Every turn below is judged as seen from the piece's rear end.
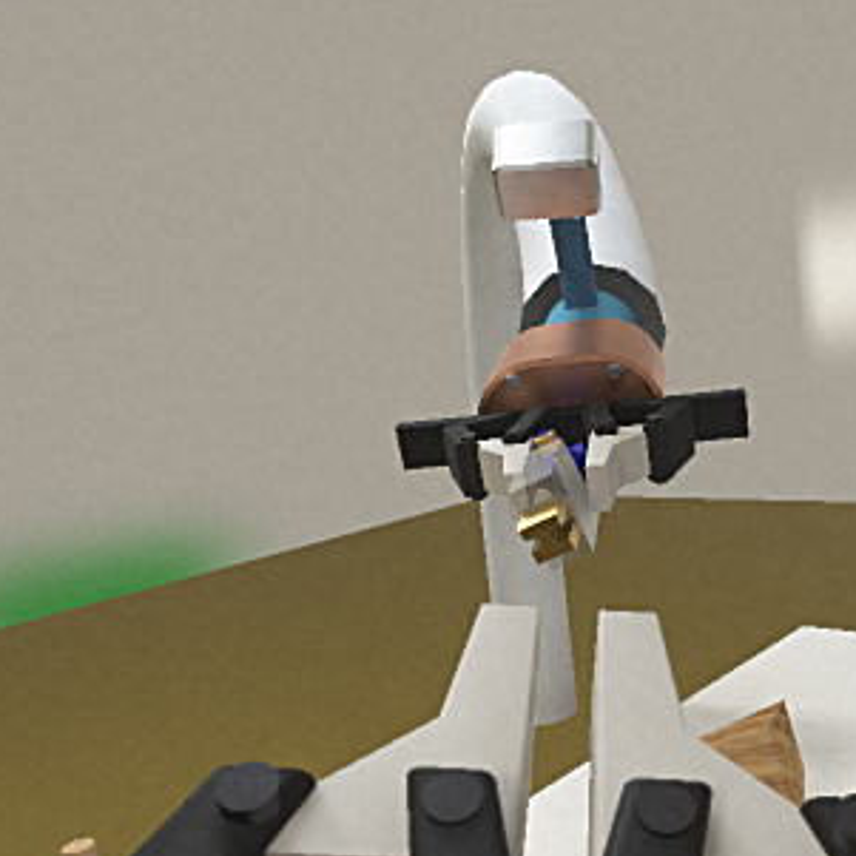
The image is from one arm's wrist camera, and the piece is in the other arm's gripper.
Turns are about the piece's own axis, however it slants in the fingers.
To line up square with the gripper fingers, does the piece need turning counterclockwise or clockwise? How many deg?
20° counterclockwise
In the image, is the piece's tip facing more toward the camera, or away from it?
Toward
